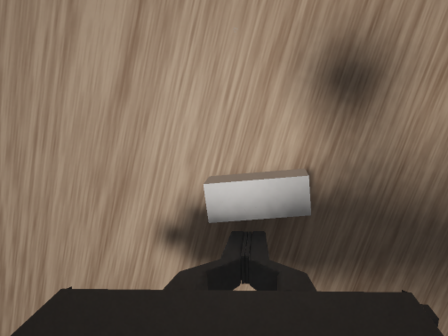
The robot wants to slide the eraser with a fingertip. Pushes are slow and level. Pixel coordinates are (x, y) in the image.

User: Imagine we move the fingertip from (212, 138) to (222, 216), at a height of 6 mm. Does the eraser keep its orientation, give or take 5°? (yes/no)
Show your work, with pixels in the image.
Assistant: In the image, it goes mostly down.
The center of mass is at (258, 195).
The push's line passes left of the center of mass.
Pushing down, left of the center of mass, turns it counterclockwise.
Answer: no
